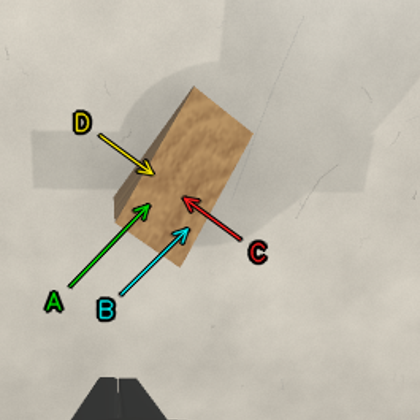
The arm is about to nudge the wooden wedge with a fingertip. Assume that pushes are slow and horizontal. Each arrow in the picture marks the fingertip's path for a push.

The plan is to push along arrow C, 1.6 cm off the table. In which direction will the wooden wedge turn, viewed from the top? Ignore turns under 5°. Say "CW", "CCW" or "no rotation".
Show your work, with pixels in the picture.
The push goes from [240, 239] to [184, 198].
In the picture, it goes mostly left.
The center of mass is at [172, 188].
The push's line passes through the center of mass.
Pushing left, through the center of mass, slides it with almost no turn.
Answer: no rotation
